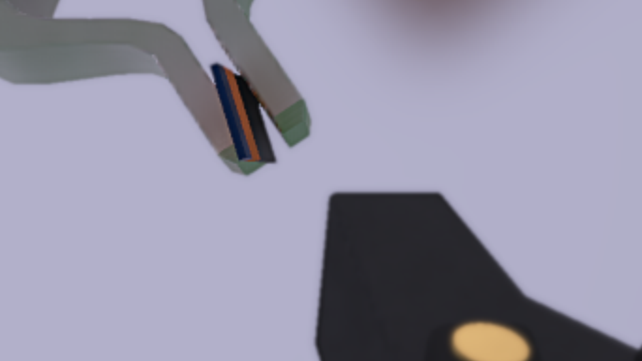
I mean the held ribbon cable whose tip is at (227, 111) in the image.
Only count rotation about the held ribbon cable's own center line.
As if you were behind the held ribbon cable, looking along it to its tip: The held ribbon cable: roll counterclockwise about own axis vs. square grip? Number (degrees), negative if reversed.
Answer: 16
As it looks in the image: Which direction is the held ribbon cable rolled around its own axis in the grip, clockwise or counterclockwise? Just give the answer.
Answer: Clockwise
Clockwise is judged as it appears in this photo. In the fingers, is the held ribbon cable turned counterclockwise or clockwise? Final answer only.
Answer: Clockwise
